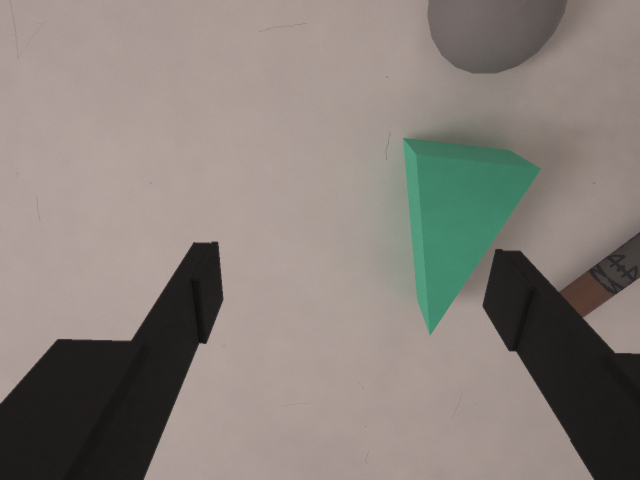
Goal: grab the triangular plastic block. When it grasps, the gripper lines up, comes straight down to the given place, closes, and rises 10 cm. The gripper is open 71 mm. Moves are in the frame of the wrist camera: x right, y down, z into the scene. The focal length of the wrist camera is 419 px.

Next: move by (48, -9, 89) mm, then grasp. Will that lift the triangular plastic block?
Yes.

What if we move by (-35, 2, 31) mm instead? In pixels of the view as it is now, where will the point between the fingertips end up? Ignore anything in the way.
(244, 273)

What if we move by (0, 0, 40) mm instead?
(345, 265)
